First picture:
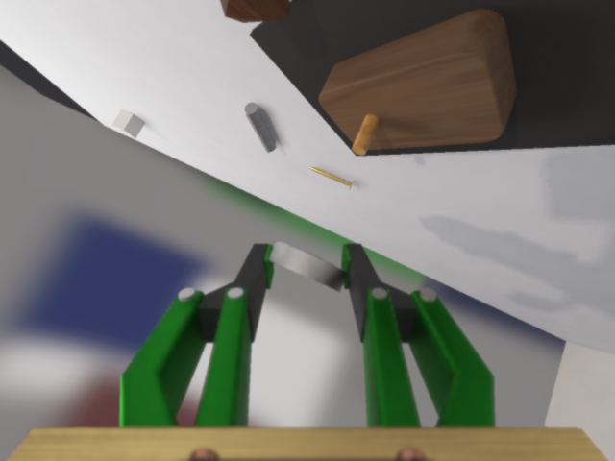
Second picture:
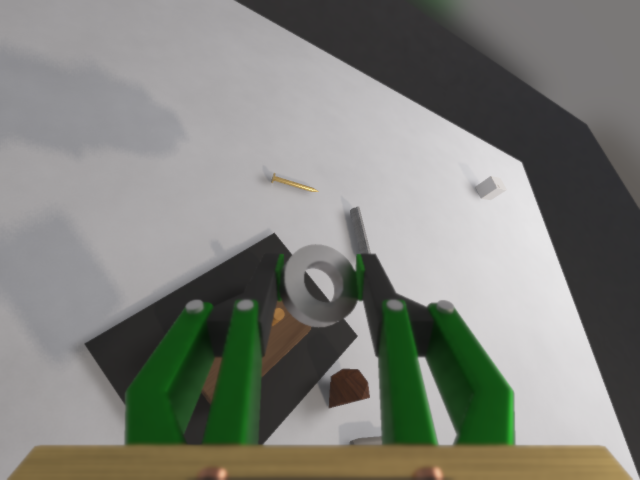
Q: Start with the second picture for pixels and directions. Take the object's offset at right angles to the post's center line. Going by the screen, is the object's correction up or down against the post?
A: The correction is up on the screen.
